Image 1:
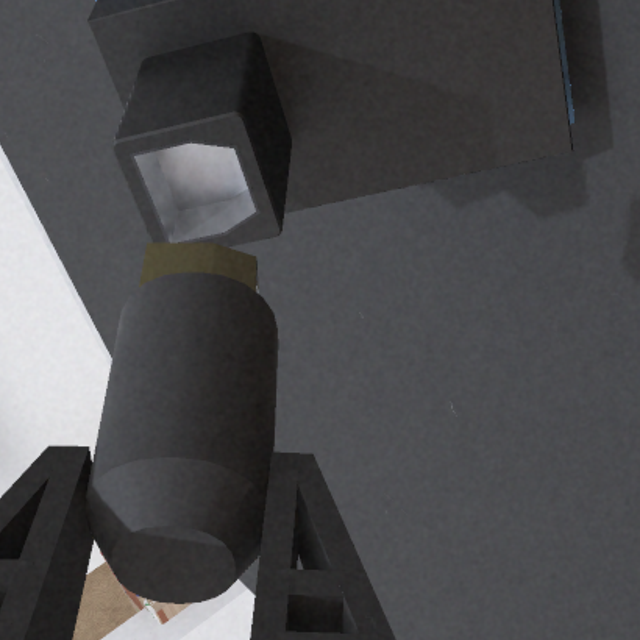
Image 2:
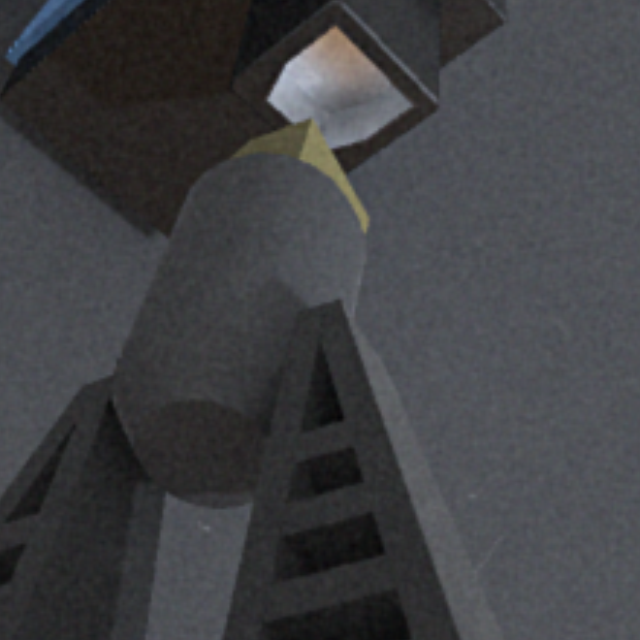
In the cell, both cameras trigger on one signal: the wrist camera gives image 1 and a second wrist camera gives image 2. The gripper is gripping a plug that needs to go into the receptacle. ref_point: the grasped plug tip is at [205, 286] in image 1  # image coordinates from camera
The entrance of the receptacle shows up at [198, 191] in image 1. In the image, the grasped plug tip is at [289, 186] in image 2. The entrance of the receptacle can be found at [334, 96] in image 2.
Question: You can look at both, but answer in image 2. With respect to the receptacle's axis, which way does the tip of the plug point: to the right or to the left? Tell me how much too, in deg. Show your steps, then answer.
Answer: Tip at [289, 186]
30 mm back along its center line: [240, 343]
If it were straight, that would be at [260, 357]
The difference has a component of 21.7 px to the left
At about 9.74 px/mm, that's 21.7 / 9.74 = 2.2 mm
Its back end leans asin(2.2 / 30) = 4° that way, so its tip points to the right
Final answer: Right, 4 deg
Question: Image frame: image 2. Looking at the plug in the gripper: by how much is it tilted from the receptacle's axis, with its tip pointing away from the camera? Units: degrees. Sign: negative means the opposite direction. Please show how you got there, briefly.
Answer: If it were straight, the plug would be seen about 37° from end-on
It's seen about 34° from end-on
Its back end leans 37 - 34 = 3° nearer to the camera, so its tip points further from the camera
Final answer: 3
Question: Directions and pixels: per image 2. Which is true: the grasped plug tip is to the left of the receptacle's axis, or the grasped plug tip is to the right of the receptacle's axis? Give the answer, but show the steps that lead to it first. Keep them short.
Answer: Tip at [289, 186], receptacle at [334, 96]
Gap along the axis ≈ 21.3 mm
Pushed straight in, it lands at [305, 92]
Its miss has a component of 29.4 px to the left
Scale that way ≈ 7.46 px/mm
Offset = 29.4 / 7.46 = 3.9 mm
Final answer: Left
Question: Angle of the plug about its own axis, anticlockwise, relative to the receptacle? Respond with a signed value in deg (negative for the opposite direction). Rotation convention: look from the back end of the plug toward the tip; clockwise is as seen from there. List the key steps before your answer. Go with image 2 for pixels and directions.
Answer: Across its tip, its midline runs from [239, 204] to [341, 167]
Matched to the receptacle, that would run from [248, 215] to [332, 156]
So it's rolled about 15° clockwise
Final answer: -15
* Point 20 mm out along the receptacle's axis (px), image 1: [181, 267]
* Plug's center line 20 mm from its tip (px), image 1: [193, 391]
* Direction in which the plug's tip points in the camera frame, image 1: [0.01, -0.72, 0.69]
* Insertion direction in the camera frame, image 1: [0.04, -0.66, 0.75]
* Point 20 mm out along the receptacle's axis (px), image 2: [322, 184]
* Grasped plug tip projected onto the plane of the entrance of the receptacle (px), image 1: [221, 204]
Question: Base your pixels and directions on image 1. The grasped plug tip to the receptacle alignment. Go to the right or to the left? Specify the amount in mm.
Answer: Left, 3.7 mm
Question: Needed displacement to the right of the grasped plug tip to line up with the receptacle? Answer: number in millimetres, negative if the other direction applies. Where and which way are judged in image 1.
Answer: -3.7
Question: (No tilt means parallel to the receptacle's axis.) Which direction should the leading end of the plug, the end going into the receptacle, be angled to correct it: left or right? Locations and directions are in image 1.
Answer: right
